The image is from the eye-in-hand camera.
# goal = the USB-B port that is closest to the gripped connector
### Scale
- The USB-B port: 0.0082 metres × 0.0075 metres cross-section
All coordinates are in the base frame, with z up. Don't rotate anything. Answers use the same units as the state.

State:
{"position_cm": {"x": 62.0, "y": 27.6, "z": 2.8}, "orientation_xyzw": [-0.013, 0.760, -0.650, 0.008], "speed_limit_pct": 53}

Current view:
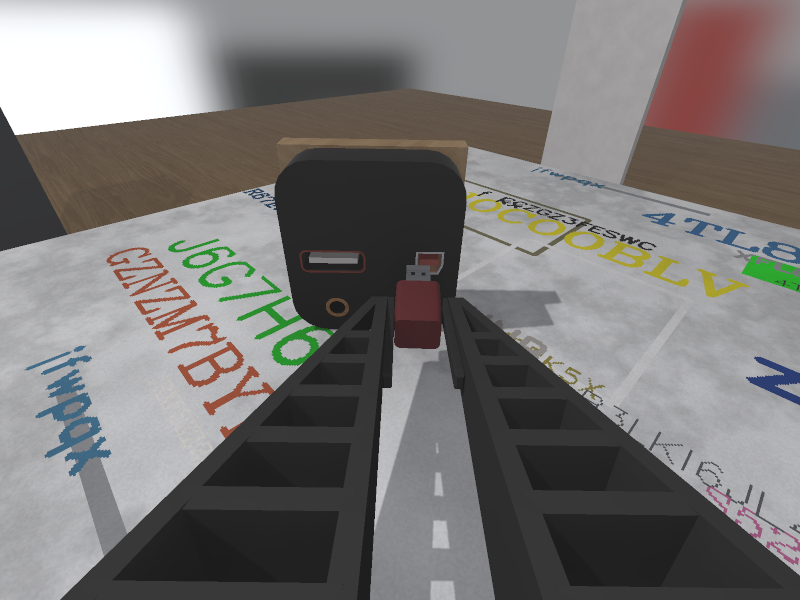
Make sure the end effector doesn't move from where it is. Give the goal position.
{"x": 62.0, "y": 27.6, "z": 2.8}
